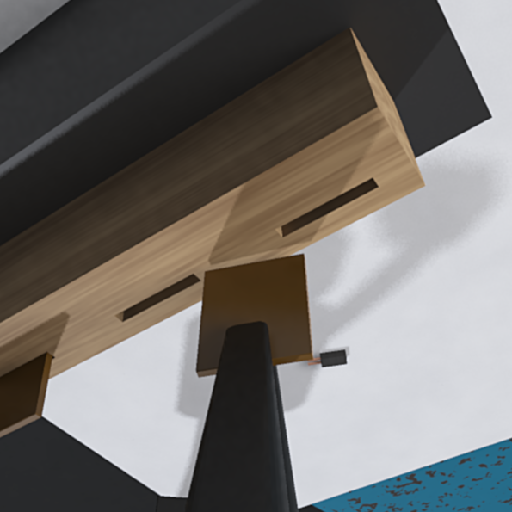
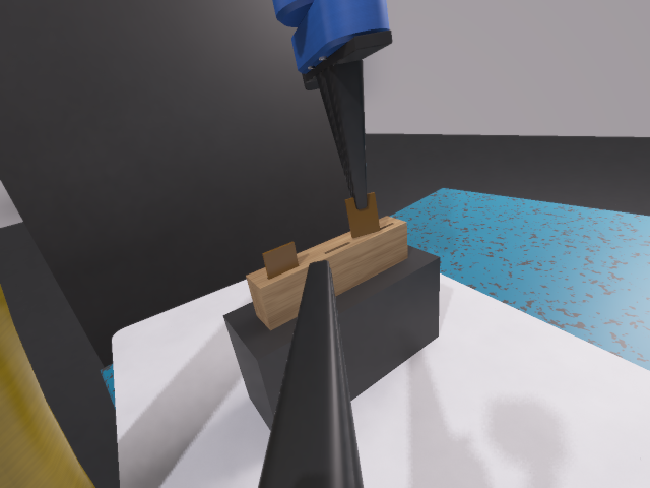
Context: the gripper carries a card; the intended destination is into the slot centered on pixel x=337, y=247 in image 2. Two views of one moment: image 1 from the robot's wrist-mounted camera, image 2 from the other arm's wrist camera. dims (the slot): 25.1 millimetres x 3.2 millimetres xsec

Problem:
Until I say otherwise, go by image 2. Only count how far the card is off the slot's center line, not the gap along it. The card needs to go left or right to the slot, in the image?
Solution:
Left
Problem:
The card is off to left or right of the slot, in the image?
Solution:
Right
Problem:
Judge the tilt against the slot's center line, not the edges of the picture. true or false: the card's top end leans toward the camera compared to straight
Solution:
false
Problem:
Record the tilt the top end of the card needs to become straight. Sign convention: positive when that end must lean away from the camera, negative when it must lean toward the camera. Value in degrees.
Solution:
-4°
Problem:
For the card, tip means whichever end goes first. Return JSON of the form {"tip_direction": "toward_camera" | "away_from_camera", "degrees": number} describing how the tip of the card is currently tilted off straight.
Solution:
{"tip_direction": "toward_camera", "degrees": 4}
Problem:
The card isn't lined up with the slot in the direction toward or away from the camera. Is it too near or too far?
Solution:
Too far
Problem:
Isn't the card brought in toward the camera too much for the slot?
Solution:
No
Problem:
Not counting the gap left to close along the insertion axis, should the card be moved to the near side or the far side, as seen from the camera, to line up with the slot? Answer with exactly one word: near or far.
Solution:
near
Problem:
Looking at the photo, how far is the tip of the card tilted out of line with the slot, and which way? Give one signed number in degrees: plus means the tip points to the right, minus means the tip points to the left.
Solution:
4°
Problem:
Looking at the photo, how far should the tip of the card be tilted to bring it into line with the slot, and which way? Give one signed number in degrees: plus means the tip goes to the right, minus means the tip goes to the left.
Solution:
-4°
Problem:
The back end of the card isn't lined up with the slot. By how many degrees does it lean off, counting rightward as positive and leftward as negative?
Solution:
-4°
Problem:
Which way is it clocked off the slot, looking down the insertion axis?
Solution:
Clockwise
